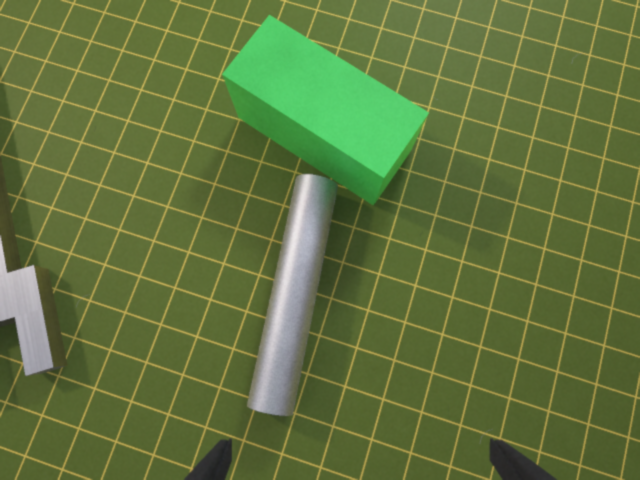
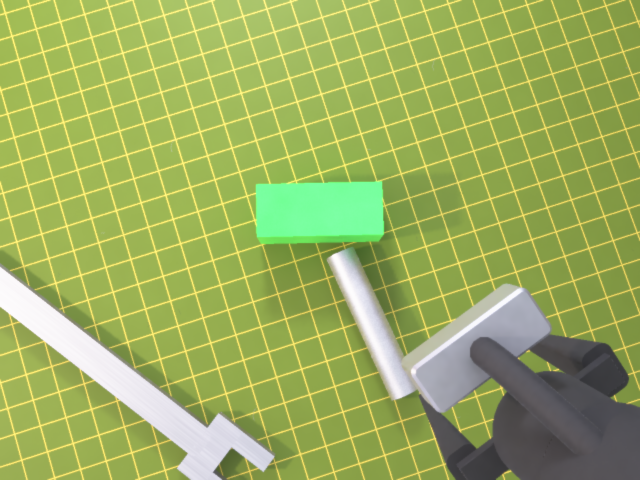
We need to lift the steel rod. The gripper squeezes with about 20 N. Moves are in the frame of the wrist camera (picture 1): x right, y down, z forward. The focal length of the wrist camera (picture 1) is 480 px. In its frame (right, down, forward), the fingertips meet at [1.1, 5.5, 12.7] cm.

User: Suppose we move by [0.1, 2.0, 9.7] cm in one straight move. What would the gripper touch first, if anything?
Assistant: Nothing
